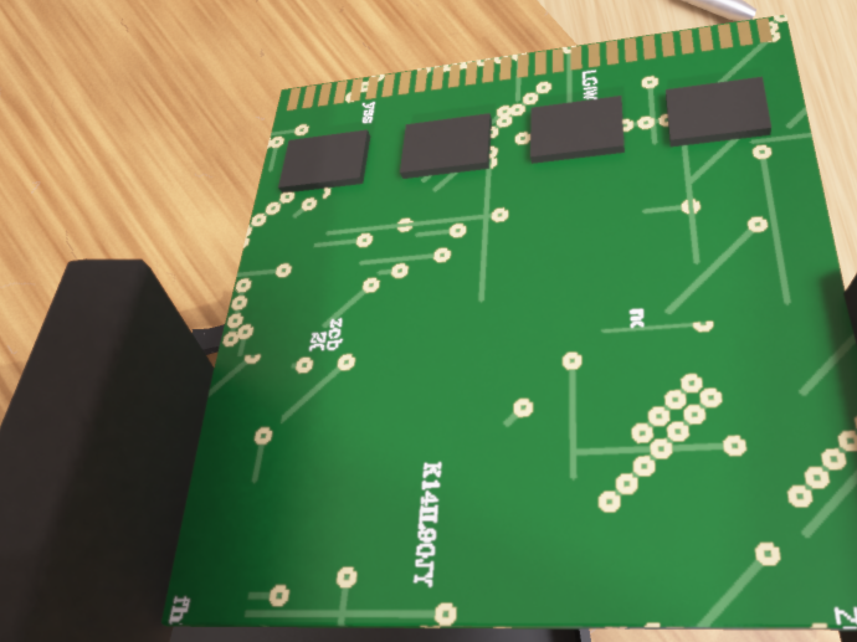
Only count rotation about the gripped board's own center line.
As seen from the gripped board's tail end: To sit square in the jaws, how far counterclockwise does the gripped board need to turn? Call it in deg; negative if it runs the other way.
-12
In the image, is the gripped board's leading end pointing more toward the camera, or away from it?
Away
